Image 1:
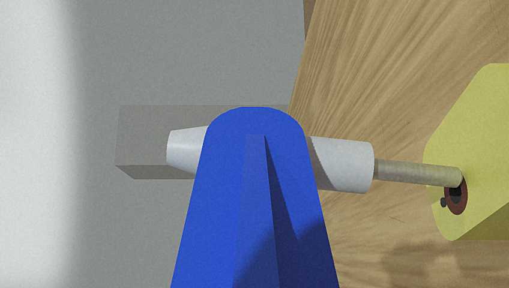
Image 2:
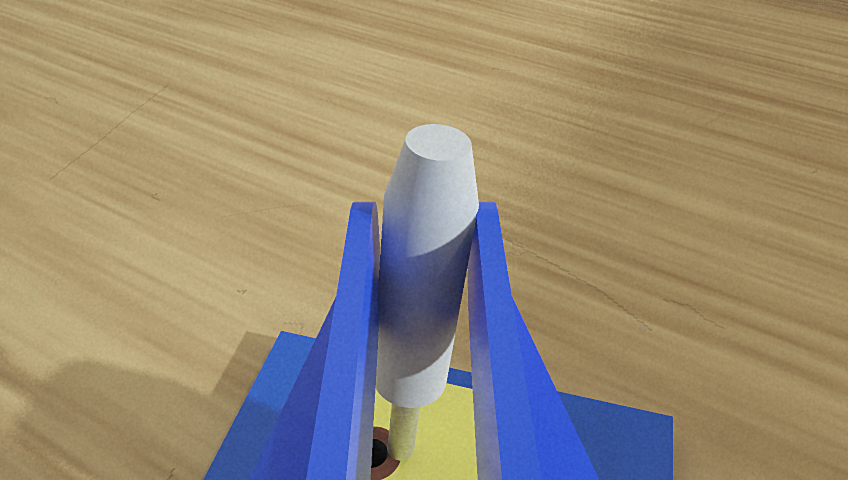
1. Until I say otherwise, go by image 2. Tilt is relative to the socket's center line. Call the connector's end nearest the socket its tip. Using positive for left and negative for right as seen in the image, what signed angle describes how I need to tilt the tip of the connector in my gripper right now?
-6°
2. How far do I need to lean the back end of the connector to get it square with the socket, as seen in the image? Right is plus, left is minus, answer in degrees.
-6°
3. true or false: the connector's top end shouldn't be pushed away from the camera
true
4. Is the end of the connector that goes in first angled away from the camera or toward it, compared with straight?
toward
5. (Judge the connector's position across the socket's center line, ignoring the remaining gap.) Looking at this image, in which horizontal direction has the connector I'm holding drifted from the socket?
To the right.
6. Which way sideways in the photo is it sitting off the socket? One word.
right
